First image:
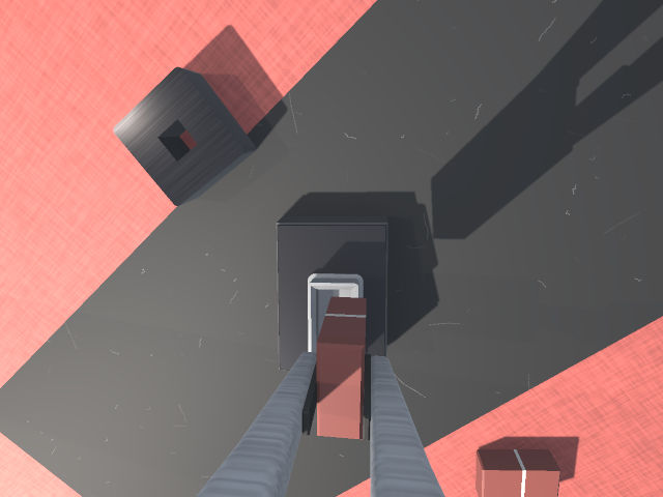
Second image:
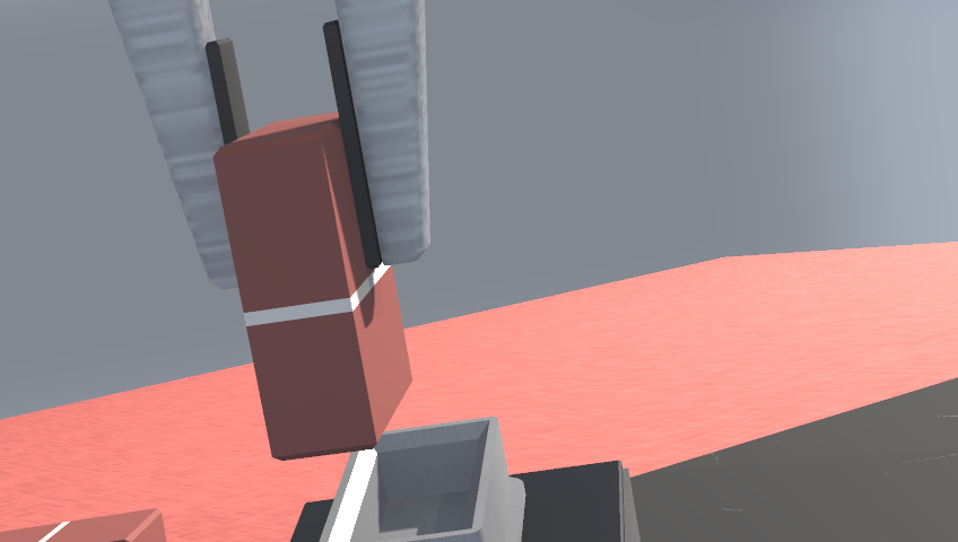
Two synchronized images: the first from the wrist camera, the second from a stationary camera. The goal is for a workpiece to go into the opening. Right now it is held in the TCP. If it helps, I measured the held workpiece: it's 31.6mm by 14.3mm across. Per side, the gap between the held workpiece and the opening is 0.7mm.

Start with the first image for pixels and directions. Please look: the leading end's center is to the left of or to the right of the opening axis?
Right

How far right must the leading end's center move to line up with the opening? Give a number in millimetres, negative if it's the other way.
-7

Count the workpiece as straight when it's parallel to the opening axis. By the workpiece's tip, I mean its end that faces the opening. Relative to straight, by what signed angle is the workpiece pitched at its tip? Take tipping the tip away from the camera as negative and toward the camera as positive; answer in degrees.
+6°

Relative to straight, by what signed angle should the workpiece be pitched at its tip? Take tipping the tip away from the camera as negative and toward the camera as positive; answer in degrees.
-6°

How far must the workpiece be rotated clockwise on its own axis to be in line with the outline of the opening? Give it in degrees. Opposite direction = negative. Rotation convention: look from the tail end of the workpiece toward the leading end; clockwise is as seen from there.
-1

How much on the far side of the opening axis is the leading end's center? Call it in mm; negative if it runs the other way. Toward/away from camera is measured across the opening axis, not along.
-3

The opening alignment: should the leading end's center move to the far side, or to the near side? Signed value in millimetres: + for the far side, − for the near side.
3
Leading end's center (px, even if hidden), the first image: (348, 332)
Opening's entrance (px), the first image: (332, 326)
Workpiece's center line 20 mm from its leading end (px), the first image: (344, 356)
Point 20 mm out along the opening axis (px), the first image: (327, 342)
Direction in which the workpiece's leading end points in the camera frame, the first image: [0.11, -0.20, 0.97]
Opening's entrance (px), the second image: (413, 479)
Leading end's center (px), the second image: (347, 422)
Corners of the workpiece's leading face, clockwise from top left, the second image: (326, 399), (406, 389), (372, 449), (282, 460)
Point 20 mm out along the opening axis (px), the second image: (386, 349)
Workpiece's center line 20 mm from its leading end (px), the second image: (322, 285)
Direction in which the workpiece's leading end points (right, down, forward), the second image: [0.16, 0.97, 0.18]
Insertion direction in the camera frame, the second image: [0.18, 0.94, 0.28]
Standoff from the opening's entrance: 10 mm
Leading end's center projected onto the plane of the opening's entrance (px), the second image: (362, 489)
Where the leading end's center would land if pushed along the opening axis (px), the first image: (349, 324)
